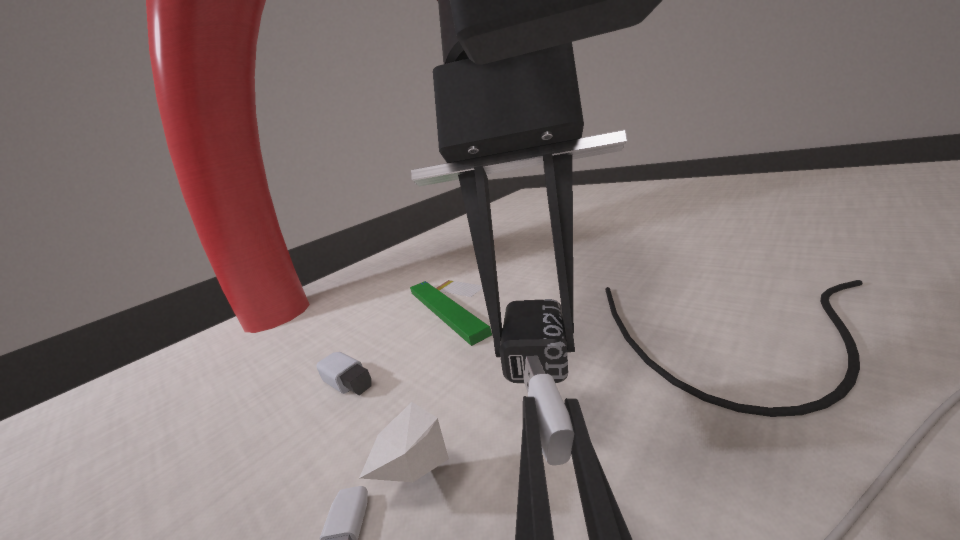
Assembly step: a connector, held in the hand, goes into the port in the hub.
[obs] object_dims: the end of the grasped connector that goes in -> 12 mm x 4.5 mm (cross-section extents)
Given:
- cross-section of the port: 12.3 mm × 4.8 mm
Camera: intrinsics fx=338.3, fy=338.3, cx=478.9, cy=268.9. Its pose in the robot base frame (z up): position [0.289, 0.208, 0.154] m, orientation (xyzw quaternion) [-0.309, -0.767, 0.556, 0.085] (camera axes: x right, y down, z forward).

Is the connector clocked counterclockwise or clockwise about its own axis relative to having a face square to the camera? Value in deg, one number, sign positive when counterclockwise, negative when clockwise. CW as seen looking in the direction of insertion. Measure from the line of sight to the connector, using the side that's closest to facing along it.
-20
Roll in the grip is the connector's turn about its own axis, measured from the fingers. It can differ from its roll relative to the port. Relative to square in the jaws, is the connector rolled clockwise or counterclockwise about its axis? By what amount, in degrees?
0°
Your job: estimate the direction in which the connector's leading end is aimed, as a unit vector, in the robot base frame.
[-0.49, -0.87, 0.06]
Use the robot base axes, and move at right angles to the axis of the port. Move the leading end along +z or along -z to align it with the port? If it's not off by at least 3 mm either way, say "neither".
-z
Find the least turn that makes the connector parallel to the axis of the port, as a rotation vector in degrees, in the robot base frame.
[1, -2, -15]
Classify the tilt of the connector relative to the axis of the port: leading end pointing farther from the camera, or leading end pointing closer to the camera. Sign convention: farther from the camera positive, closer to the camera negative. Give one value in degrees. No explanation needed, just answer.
1
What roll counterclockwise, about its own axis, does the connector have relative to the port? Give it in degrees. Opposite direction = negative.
-9
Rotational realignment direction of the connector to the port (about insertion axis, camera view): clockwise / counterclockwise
counterclockwise
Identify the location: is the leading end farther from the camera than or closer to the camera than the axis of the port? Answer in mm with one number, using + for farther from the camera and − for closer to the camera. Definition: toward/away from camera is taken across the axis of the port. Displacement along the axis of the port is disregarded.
-13
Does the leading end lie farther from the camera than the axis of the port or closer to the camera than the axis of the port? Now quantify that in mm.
closer, 13 mm
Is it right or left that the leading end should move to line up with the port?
left
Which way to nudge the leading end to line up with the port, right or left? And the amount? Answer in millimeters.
left, 5 mm
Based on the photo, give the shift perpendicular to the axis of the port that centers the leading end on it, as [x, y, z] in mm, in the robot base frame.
[5.5, -5.8, -11.8]
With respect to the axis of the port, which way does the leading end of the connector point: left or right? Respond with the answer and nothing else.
left
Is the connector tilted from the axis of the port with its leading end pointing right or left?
left
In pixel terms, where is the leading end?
(530, 368)
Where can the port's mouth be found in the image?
(516, 367)
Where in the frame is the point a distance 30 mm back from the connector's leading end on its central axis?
(556, 437)
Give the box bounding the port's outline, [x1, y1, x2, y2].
[509, 355, 523, 378]
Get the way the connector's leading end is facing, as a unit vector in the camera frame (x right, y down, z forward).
[-0.12, -0.41, 0.90]
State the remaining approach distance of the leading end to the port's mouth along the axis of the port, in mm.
15 mm
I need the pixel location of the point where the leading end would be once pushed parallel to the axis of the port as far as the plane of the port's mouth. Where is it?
(531, 343)
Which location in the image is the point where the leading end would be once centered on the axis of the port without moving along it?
(514, 393)
